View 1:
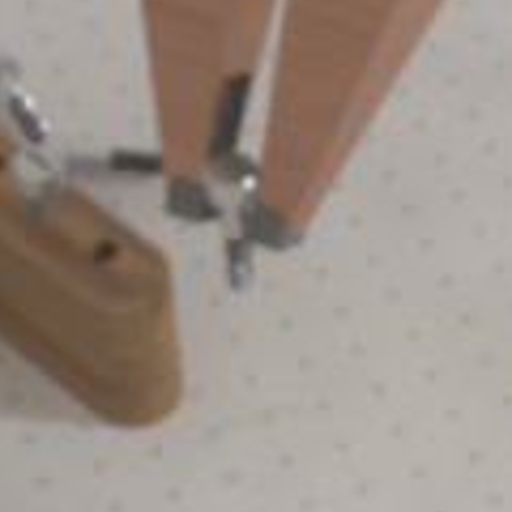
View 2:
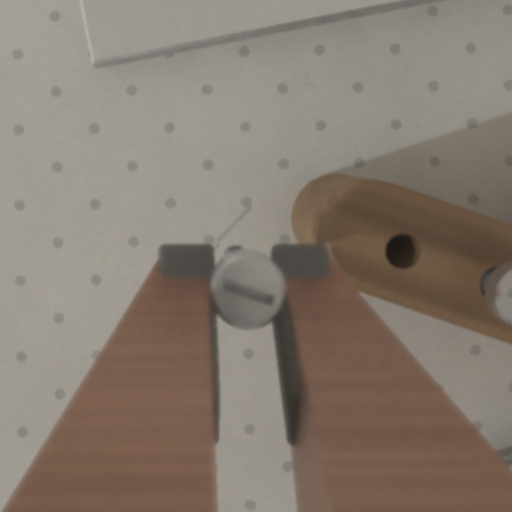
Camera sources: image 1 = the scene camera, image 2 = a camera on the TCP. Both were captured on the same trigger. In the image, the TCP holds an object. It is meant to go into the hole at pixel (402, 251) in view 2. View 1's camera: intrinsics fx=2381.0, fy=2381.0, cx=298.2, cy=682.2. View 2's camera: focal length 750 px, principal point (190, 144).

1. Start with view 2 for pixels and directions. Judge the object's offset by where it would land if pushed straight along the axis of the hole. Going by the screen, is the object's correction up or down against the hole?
The correction is up on the screen.

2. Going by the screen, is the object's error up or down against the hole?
The error is down on the screen.

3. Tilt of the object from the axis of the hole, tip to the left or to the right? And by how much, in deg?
0°

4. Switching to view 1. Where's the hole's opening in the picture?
(104, 250)

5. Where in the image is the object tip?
(238, 282)

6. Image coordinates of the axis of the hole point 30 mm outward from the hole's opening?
(86, 124)

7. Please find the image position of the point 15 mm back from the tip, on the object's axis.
(234, 220)

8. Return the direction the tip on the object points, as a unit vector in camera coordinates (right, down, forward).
[0.03, 0.58, 0.82]

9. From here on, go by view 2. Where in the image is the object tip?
(235, 260)

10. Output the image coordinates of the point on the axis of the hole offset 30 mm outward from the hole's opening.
(471, 285)

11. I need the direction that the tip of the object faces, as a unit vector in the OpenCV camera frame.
[0.00, 0.00, 1.00]

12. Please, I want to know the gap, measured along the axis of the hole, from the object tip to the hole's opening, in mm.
2.9

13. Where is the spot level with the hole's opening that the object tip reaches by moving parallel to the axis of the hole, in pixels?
(234, 257)

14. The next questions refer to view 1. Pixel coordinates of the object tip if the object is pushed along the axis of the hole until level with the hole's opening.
(239, 293)
